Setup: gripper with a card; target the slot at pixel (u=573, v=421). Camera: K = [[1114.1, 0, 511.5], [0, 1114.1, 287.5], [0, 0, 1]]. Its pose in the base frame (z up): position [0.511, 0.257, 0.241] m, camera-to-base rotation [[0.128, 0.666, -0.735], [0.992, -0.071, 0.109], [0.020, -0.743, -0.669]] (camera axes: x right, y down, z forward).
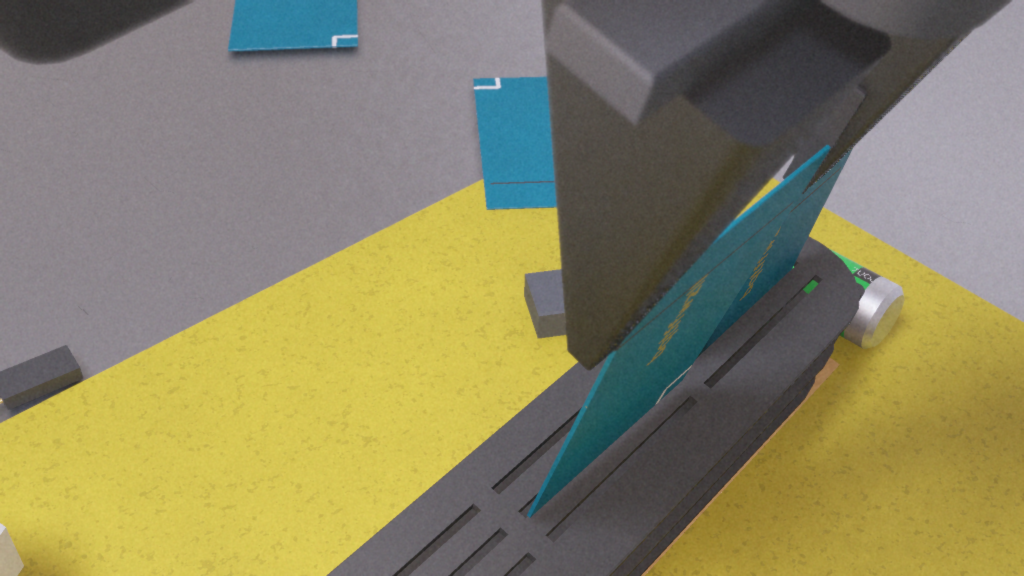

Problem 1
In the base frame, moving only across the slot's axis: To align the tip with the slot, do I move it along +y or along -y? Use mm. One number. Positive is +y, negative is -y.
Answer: -6.0
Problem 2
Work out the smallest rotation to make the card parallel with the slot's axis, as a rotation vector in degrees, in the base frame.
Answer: [2, -7, 1]
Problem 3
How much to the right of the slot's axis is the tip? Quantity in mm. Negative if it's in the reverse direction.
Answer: 9.5
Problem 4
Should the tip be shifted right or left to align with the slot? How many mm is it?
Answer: Left, 9.5 mm
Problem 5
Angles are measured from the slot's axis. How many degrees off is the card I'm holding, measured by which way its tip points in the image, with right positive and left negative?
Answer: -4°
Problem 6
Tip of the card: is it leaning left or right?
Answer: Left.
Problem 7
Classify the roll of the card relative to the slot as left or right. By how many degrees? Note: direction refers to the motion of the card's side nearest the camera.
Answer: Left, 2 degrees
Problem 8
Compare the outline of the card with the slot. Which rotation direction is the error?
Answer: Clockwise
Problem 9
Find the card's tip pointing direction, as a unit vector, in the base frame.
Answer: [-0.25, -0.14, -0.96]
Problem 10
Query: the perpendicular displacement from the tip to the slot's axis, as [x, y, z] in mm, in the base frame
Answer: [-9.0, -6.0, 1.9]
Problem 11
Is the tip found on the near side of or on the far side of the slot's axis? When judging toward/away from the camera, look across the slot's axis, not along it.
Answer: Near side
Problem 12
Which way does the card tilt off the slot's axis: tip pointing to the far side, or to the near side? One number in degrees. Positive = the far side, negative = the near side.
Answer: 6
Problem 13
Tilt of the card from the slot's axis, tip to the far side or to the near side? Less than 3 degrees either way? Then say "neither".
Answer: Far side
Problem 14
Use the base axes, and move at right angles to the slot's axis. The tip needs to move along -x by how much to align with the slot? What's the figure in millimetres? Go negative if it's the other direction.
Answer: 9.0
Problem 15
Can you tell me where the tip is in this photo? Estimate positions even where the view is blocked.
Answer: (608,444)
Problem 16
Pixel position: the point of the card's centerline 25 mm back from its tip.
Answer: (639,392)
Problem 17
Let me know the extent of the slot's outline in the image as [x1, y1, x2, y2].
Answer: [491, 356, 646, 494]
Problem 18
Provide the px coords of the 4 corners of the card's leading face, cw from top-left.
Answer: (531,511), (675,381), (678,384), (533,514)
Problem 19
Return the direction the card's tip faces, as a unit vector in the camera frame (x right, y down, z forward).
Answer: [-0.19, 0.56, 0.81]
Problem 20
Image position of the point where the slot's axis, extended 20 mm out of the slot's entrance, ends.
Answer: (590,370)
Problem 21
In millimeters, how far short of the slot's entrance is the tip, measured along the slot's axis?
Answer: 3.8 mm
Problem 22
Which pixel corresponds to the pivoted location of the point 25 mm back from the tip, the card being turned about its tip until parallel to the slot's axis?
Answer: (633,380)
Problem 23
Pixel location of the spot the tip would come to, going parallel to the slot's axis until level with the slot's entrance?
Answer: (604,453)
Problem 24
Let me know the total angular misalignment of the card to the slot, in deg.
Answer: 7 degrees
